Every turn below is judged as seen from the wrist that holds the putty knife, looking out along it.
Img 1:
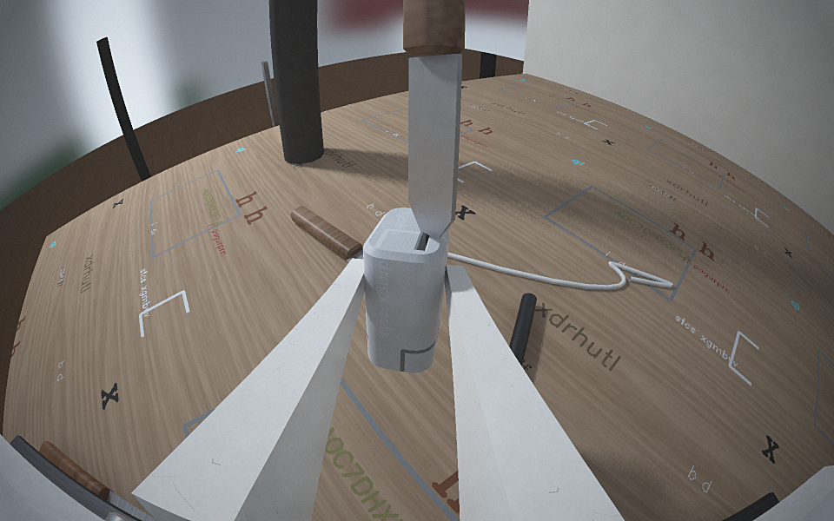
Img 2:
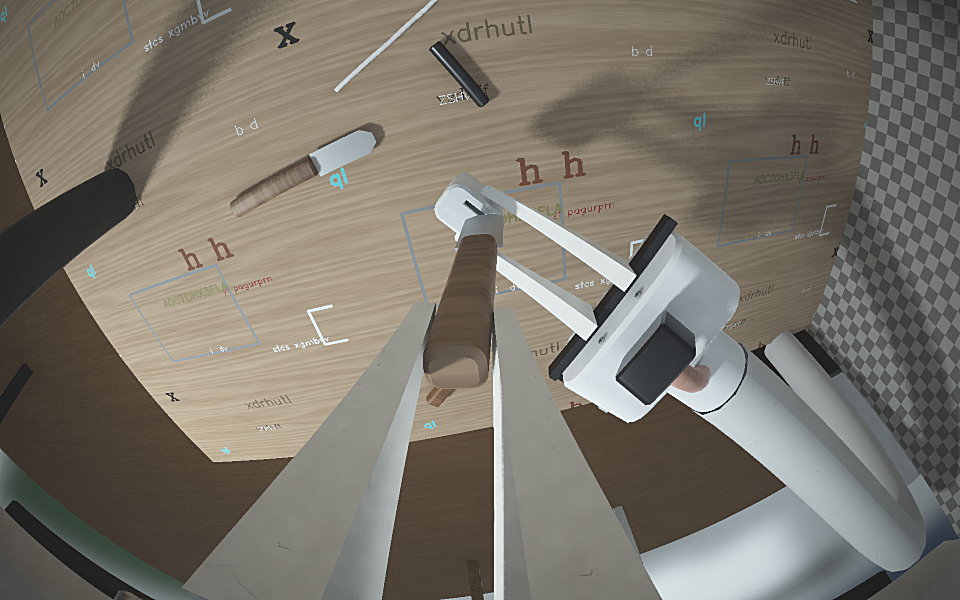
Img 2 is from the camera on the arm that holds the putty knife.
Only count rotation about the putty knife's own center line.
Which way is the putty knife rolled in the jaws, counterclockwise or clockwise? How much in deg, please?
11° counterclockwise
